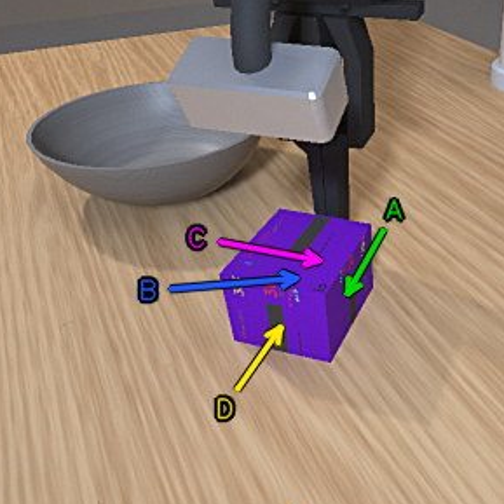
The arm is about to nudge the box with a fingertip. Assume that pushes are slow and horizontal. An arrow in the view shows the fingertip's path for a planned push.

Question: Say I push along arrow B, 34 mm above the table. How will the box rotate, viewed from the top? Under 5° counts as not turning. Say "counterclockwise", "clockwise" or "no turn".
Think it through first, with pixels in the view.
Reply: The push goes from [171, 288] to [296, 278].
In the view, it goes mostly right.
The center of mass is at [303, 281]. Projected to the push's height, it's at [301, 263].
The push's line passes below the center of mass.
Pushing right, below the center of mass, turns it counterclockwise.
Answer: counterclockwise
